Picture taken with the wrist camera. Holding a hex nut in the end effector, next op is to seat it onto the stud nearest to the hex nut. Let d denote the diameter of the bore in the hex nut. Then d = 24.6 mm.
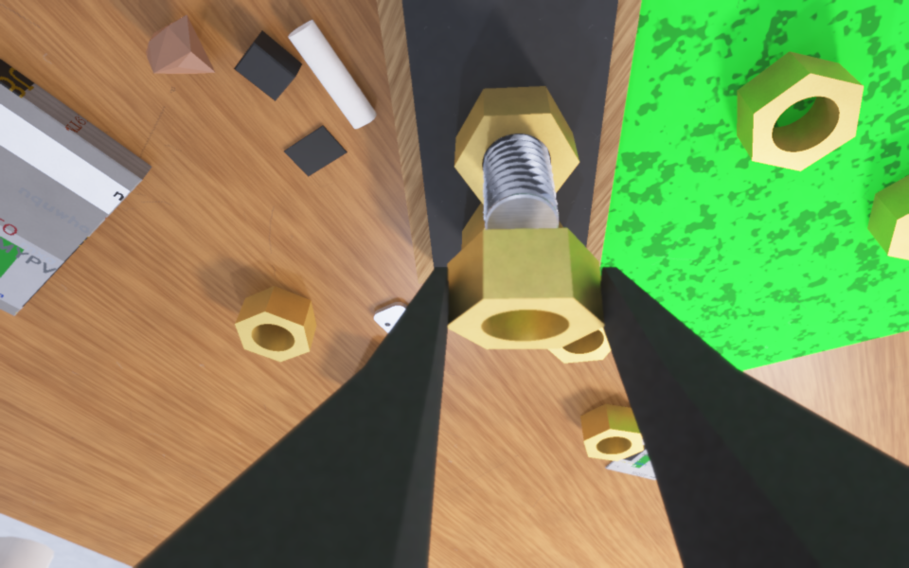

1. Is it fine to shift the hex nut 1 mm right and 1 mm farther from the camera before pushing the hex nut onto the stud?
Not yet. That move goes the wrong way. Swing the hex nut's tail end 2 degrees right and 20 degrees closer to the camera, pivoting on its leading end. Move the hex nut 1 mm right and 1 mm closer to the camera. Then push it straight on.
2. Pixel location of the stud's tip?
(521, 225)
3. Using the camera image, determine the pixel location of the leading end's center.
(522, 261)
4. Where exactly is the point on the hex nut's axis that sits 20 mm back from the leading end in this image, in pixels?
(524, 325)
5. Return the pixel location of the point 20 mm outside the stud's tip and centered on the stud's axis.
(525, 269)
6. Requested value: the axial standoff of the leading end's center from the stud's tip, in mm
15 mm
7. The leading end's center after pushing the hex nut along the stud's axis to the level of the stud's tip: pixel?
(519, 228)
